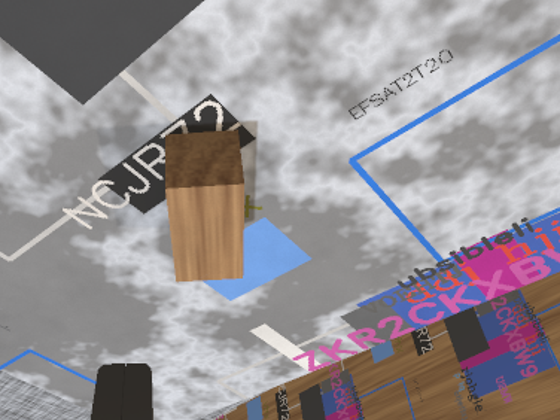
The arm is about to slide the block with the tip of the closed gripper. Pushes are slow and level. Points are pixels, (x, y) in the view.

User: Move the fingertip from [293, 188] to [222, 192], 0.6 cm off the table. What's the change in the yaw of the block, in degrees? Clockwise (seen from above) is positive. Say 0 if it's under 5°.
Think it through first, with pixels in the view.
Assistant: In the view, it goes mostly left.
The center of mass is at [205, 209]. Projected to the push's height, it's at [204, 192].
The push's line passes through the center of mass.
Pushing left, through the center of mass, slides it with almost no turn.
Answer: 0
